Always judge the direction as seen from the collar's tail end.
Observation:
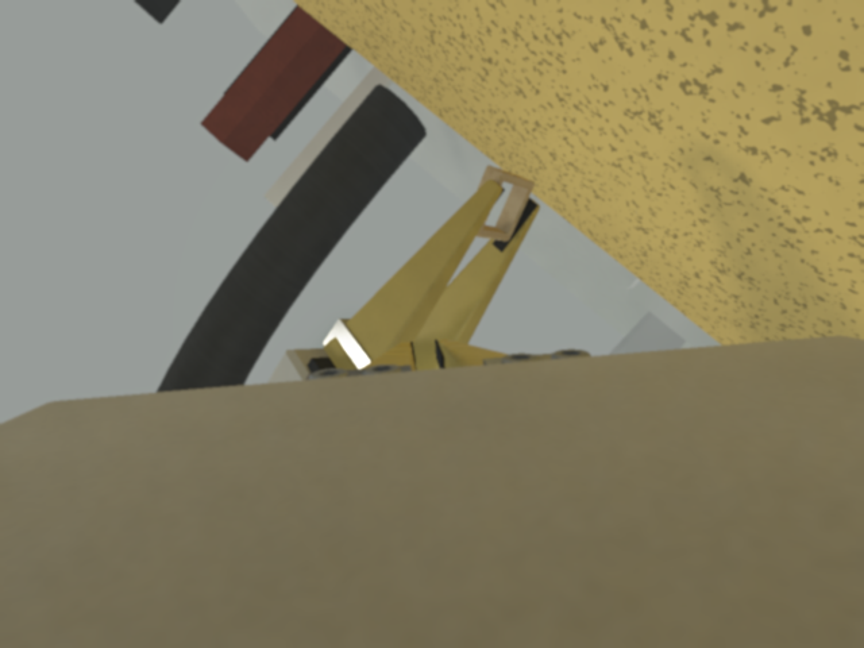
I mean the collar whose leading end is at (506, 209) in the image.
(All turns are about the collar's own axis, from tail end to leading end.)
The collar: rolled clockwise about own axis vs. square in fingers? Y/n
yes
